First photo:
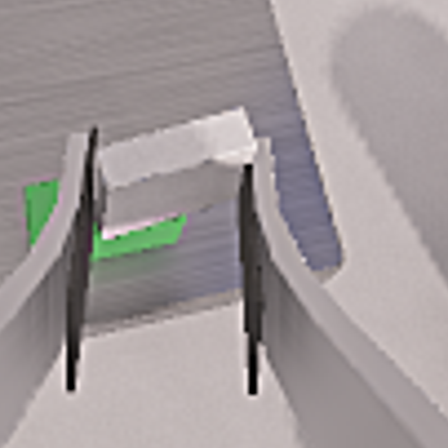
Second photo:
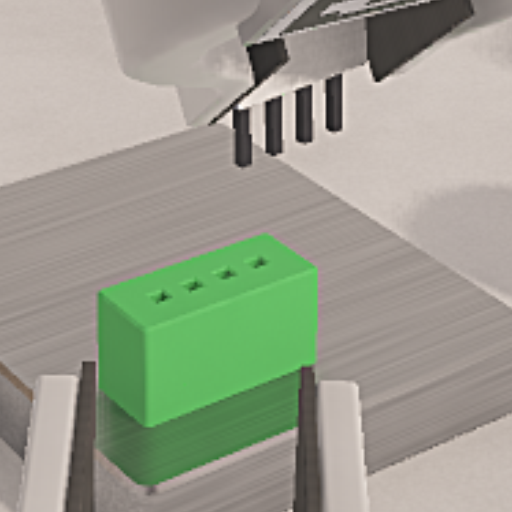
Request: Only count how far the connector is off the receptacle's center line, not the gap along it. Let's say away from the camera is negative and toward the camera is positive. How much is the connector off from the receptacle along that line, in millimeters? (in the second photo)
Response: +5 mm
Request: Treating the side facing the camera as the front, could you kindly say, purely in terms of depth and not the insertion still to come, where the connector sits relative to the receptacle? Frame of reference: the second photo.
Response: In front of it
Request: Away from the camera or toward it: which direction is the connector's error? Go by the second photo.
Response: Toward the camera.
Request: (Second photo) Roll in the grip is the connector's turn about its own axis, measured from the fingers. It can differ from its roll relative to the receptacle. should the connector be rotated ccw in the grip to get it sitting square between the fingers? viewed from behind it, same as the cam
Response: no
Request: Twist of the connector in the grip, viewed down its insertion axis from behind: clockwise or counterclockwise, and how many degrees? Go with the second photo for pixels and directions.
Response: Counterclockwise 20.1°
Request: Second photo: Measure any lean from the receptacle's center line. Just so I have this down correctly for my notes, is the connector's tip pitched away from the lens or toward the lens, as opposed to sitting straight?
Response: Toward
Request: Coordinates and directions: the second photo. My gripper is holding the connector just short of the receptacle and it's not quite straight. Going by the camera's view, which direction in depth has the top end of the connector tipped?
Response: Away from the camera
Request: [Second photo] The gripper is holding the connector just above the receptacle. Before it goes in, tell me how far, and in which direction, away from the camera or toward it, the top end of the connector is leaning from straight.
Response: 3.0 degrees, away from the camera
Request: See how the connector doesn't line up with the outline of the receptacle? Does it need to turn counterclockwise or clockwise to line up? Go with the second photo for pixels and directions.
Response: clockwise
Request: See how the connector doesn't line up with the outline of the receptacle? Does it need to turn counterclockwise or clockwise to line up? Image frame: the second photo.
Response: clockwise
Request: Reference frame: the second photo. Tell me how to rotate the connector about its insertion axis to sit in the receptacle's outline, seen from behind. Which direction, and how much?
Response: Clockwise, 5.7 degrees
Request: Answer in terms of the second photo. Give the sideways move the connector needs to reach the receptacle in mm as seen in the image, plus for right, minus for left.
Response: -10 mm
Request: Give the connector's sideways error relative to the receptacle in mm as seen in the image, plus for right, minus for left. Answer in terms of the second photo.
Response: +10 mm
